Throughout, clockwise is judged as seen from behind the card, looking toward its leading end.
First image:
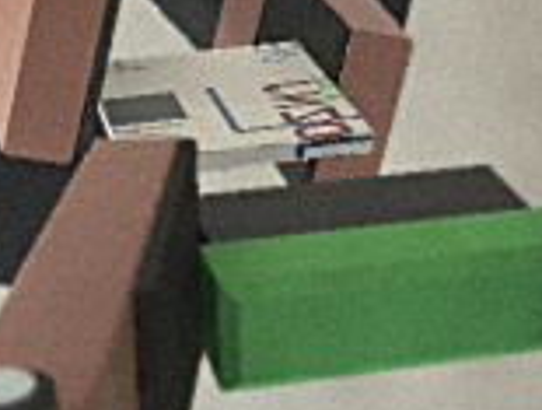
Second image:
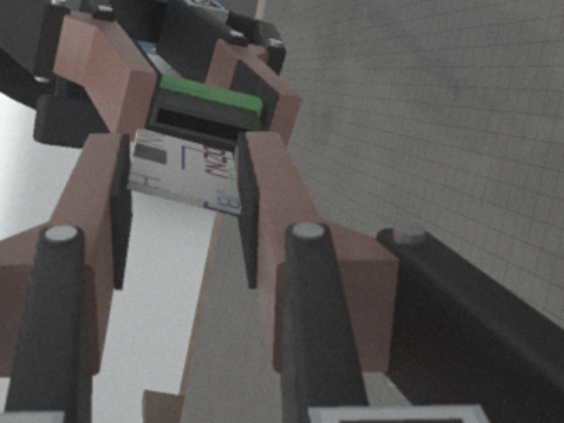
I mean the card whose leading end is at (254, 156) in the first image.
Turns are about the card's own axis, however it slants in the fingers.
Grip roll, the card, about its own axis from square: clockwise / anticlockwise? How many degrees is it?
16.4° clockwise
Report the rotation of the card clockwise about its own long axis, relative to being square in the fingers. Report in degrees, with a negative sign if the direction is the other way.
16.4
